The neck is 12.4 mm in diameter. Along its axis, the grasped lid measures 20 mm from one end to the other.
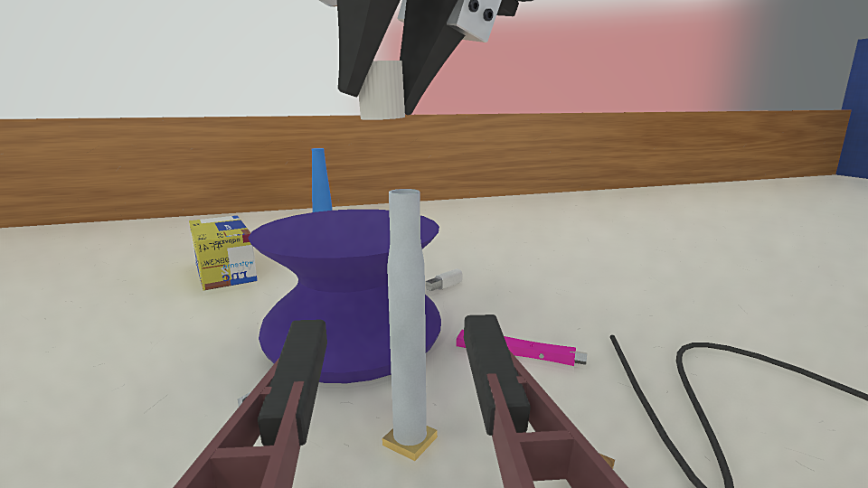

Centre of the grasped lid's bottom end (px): [382, 117]
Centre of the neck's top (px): [404, 191]
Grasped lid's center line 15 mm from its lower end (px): [379, 76]
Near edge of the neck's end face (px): [404, 194]
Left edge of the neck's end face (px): [388, 191]
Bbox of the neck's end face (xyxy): [388, 188, 419, 194]
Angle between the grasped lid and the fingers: 21.1°
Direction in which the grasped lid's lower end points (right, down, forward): [0.04, 0.94, 0.33]
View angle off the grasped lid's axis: 86.2°
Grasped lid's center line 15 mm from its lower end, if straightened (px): [381, 76]
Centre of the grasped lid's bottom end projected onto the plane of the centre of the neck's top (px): [385, 190]

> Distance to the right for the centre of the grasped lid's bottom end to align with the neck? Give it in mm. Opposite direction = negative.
7.4

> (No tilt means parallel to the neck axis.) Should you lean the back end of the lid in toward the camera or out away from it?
away

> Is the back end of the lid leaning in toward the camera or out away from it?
toward

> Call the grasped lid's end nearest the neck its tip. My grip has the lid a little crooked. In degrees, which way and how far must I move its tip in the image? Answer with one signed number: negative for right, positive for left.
2.2°
